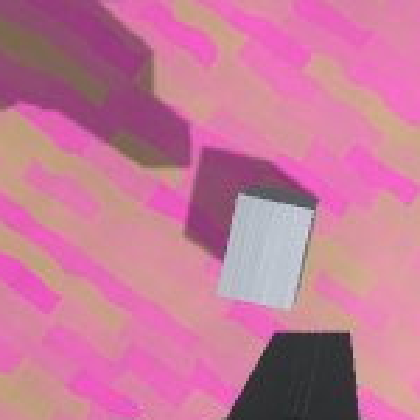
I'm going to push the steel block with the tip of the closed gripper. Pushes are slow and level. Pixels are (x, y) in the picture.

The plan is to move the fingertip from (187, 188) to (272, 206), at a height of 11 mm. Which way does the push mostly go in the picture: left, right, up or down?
right

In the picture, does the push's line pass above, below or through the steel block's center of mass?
Above it

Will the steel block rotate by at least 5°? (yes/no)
yes
